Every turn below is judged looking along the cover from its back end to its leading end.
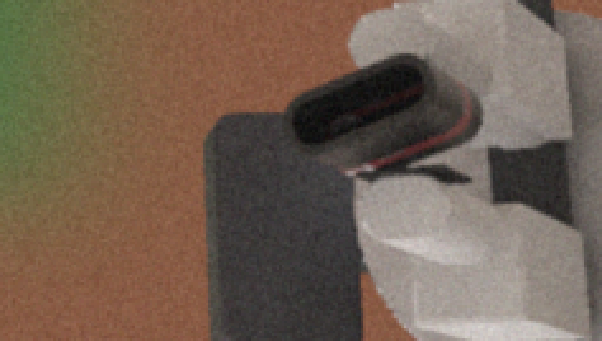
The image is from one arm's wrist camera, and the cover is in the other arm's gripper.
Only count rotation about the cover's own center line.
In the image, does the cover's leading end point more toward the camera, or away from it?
toward
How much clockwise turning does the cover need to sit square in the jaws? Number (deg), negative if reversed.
-15.8
